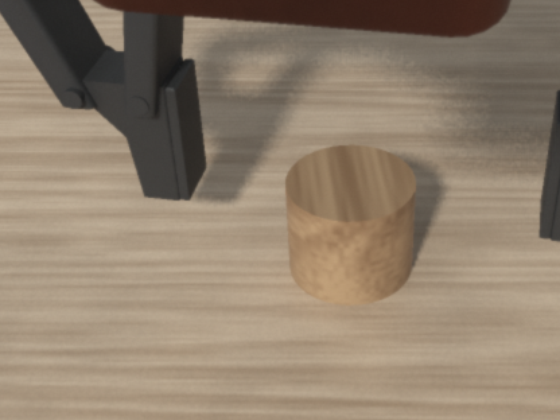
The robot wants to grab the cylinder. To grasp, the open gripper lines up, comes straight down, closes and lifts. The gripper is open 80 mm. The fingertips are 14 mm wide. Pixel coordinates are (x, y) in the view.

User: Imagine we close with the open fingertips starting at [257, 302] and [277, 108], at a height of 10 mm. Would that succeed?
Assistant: No
